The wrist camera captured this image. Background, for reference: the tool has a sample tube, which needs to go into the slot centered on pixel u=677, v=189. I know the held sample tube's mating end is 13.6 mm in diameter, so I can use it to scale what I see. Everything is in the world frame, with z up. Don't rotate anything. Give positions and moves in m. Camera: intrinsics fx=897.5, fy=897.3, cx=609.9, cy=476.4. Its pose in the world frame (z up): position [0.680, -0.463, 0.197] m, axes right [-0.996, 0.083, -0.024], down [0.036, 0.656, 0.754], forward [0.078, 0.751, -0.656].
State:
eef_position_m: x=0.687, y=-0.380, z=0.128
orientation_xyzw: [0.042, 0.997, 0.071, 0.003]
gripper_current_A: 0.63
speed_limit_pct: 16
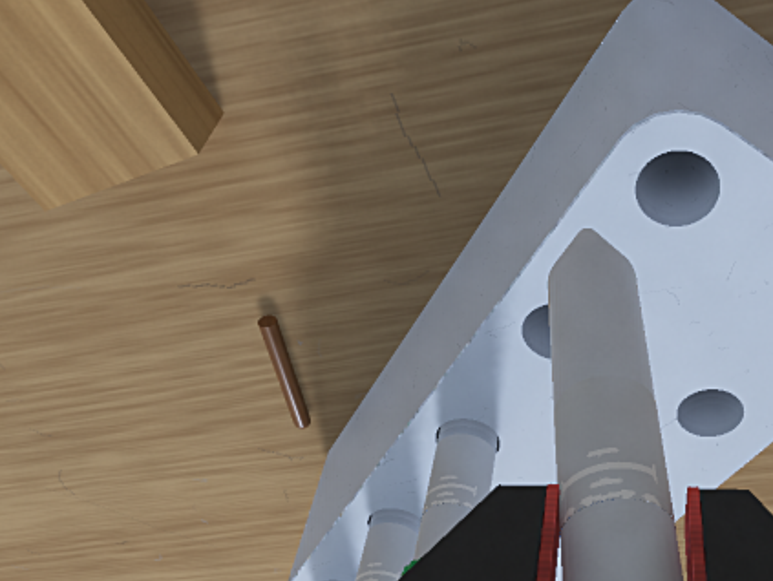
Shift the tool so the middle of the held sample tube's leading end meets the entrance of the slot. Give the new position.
x=0.672, y=-0.376, z=0.109
